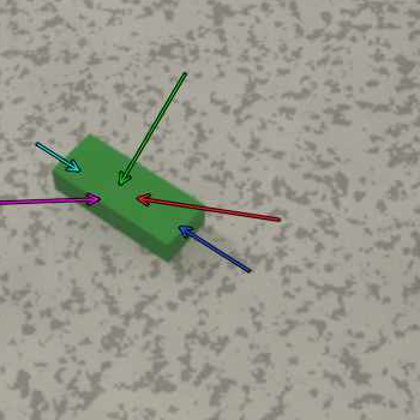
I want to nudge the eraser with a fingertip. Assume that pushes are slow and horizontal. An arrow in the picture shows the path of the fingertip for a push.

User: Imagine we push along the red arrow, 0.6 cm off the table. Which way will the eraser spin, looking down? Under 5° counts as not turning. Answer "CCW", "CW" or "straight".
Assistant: CW
